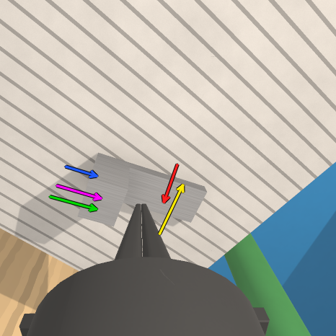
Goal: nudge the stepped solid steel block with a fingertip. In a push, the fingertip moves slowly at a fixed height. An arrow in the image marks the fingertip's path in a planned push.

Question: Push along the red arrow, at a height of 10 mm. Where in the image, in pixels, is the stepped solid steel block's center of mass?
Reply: (126, 189)

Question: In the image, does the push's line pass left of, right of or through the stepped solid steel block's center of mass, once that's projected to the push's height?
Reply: Right of it

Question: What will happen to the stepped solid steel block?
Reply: It slides, and turns clockwise by about 30° (seen from above).
